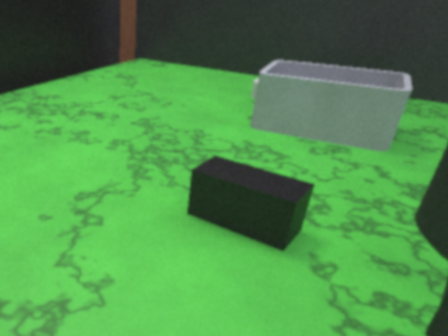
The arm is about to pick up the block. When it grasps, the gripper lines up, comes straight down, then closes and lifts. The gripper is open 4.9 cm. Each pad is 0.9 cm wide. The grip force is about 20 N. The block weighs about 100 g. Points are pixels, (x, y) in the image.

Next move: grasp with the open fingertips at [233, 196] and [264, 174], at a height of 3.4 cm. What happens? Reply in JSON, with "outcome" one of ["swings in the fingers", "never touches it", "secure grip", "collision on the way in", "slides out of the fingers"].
{"outcome": "secure grip"}
